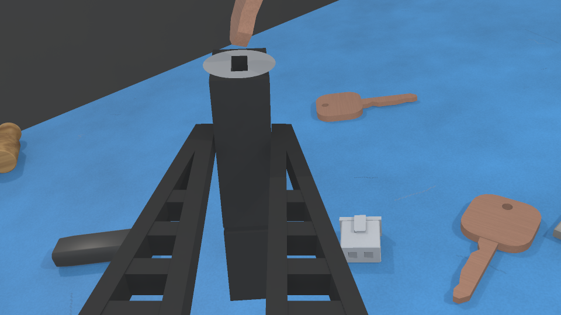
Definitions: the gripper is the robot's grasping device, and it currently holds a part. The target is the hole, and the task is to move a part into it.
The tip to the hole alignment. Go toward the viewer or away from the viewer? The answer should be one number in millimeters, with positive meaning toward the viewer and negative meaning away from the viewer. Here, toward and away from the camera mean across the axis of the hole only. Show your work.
Tip at (238, 43), hole at (239, 63)
Gap along the axis ≈ 3.0 mm
Pushed straight in, it lands at (239, 59)
Its miss has a component of 4.2 px away from the viewer
Scale that way ≈ 2.11 px/mm
Offset = 4.2 / 2.11 = 2.0 mm
Answer: 2.0

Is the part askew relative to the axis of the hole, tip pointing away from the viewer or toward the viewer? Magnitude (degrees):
3 degrees away

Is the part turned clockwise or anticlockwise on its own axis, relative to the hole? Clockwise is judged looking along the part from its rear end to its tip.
anticlockwise
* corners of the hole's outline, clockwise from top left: (231, 56), (247, 55), (247, 71), (230, 71)
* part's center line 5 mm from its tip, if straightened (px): (236, 15)
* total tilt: 18 degrees
